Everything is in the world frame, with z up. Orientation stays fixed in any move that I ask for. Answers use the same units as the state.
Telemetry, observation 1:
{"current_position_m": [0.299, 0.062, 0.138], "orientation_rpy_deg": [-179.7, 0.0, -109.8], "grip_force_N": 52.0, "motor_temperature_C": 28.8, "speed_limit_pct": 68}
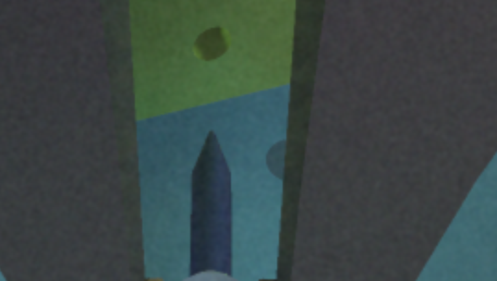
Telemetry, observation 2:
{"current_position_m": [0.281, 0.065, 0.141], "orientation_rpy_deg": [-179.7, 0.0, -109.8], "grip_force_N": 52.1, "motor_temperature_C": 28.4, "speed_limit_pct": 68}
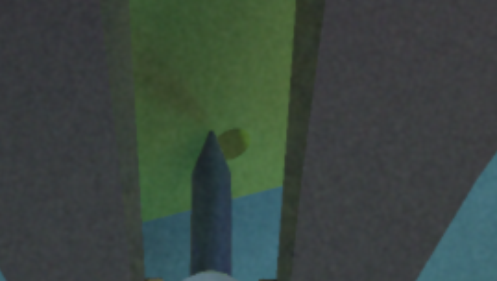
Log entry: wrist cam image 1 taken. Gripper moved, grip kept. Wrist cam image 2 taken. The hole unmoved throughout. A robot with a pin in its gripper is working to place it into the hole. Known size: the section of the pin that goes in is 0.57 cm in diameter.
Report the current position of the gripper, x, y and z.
[0.281, 0.065, 0.141]
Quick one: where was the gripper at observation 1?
[0.299, 0.062, 0.138]
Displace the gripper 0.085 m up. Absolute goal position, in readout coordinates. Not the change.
[0.281, 0.065, 0.226]
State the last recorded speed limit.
68%
